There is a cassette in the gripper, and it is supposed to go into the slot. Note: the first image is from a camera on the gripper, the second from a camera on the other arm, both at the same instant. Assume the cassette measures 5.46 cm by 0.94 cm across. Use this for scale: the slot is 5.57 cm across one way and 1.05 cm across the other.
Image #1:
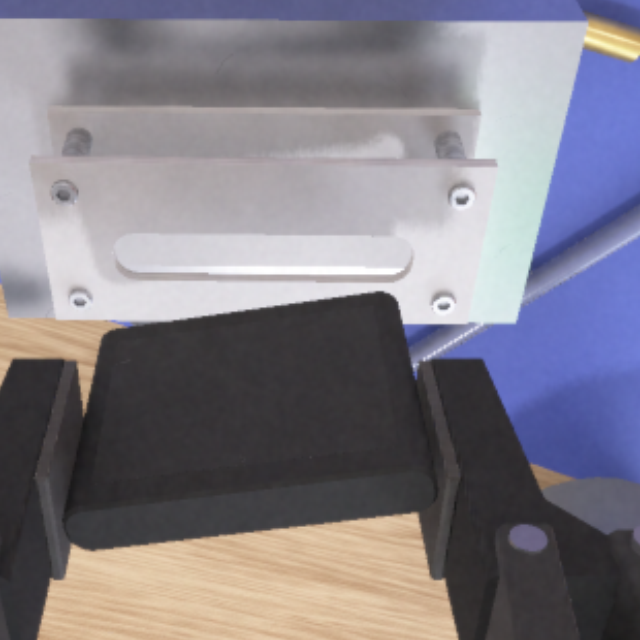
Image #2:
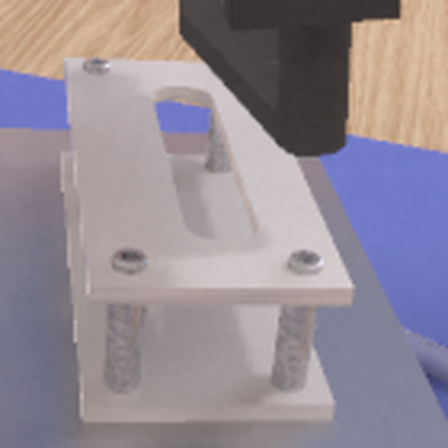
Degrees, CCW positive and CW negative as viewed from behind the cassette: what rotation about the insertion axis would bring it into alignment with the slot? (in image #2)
-10°

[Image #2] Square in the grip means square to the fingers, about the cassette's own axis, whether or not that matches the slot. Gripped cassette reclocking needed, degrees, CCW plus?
-10°

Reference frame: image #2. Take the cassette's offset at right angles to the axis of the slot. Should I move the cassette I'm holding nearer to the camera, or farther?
I should move it farther.

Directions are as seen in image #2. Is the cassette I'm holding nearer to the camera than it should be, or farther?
It's nearer than it should be.

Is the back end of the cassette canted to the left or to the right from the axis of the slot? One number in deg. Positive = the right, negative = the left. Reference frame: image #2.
-6

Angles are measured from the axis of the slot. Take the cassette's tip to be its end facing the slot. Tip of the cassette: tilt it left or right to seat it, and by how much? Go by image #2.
Left by 6°
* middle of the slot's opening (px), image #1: (263, 258)
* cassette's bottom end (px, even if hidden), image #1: (248, 330)
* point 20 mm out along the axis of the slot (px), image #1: (262, 326)
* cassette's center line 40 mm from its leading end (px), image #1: (247, 478)
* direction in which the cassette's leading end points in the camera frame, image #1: [0.00, -0.62, 0.78]
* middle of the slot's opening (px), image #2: (200, 154)
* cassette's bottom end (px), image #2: (254, 86)
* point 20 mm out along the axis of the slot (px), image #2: (211, 30)
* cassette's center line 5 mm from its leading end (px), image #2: (254, 54)
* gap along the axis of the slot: 12 mm
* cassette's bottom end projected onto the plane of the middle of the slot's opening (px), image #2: (246, 162)
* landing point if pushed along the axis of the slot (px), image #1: (249, 288)

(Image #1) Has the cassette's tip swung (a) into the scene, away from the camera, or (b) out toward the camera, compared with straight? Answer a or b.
a
